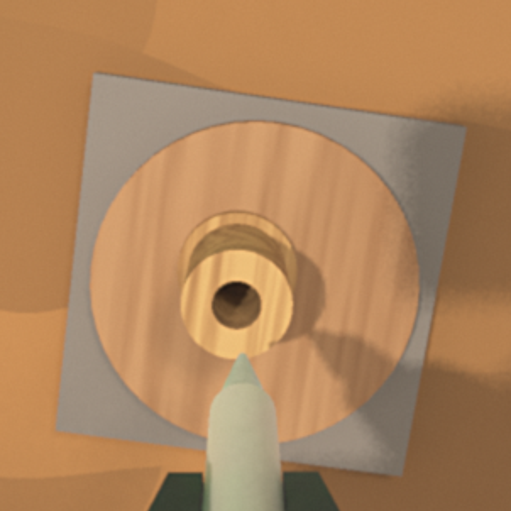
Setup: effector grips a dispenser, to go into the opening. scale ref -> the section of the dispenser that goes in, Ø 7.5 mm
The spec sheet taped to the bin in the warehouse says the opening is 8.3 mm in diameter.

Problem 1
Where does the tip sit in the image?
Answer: [242, 357]
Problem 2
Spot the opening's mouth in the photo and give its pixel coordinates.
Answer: [236, 305]
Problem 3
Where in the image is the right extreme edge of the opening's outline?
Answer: [261, 305]
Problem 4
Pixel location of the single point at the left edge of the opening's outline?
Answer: [211, 305]
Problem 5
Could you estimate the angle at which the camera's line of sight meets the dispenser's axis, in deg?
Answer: 15
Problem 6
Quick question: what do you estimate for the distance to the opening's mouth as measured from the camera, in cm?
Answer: 20.2 cm
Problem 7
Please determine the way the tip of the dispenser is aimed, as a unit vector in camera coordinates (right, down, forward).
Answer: [-0.01, -0.26, 0.96]
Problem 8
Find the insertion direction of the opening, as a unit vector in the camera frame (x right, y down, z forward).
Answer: [-0.01, -0.26, 0.97]
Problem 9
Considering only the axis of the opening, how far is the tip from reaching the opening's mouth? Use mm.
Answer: Unclear when looking along the axis: about 4 to 25 mm. A side view would settle it.
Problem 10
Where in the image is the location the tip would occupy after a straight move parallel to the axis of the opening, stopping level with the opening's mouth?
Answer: [242, 325]
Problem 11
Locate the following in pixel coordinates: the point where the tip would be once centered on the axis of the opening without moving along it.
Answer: [236, 334]
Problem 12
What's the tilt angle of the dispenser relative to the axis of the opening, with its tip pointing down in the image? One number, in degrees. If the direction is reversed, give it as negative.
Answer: 0
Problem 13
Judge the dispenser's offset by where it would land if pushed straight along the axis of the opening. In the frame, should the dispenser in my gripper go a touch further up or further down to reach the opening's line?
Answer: up
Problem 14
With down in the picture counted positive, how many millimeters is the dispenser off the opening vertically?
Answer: 3 mm
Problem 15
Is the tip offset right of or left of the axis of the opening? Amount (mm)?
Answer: 1 mm right
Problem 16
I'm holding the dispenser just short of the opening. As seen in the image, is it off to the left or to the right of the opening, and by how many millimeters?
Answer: To the right, 1 mm
